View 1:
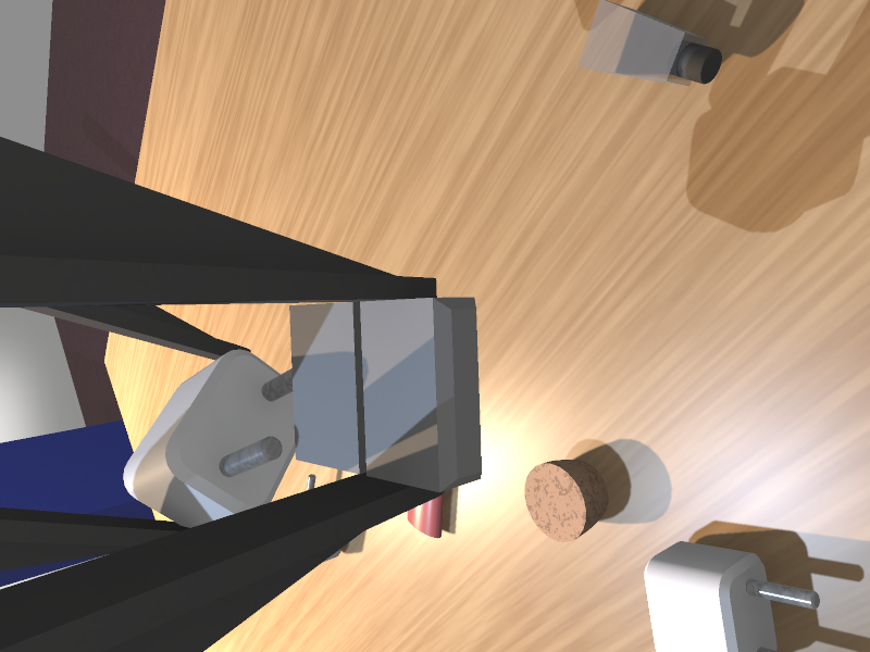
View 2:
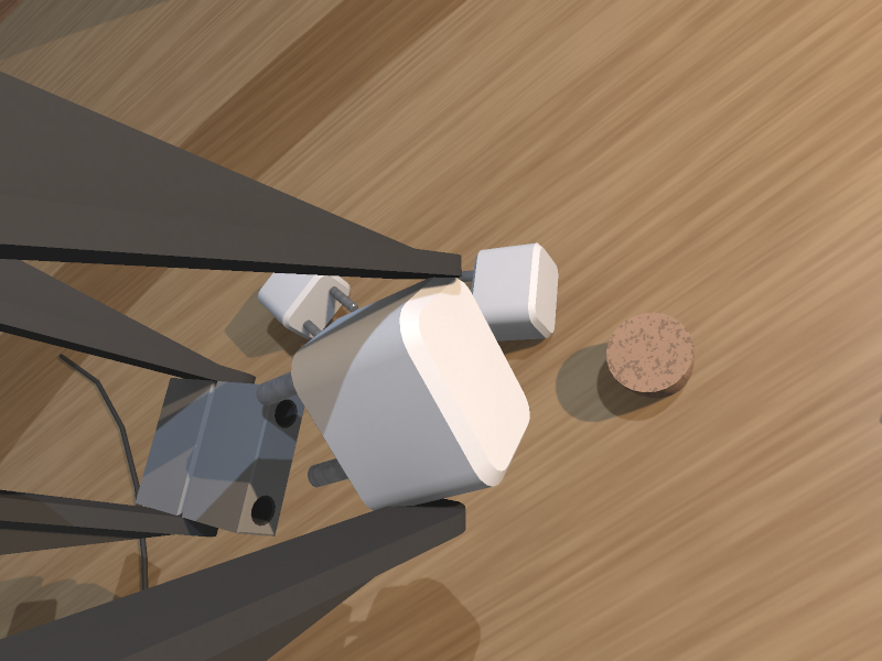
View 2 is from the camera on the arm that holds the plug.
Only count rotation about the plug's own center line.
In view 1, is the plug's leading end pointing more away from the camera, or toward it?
toward
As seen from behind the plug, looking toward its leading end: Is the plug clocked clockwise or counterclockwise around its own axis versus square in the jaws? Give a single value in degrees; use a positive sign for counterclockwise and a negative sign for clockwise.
+23
